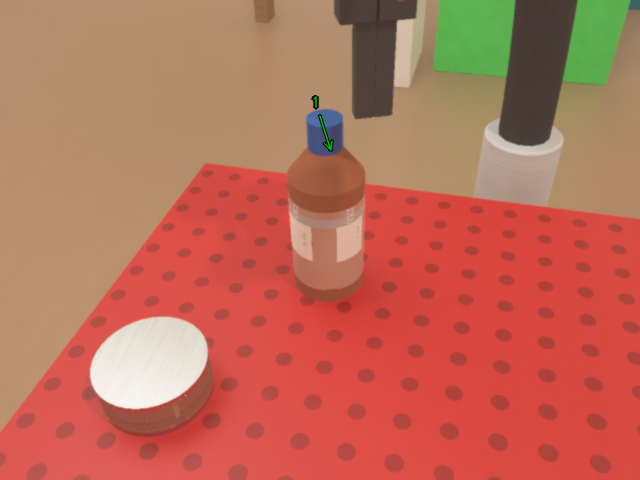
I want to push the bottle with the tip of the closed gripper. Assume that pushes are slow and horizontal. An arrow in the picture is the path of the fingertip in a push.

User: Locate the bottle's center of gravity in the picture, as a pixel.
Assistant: [327, 219]

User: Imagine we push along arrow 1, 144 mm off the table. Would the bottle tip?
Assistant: Yes.
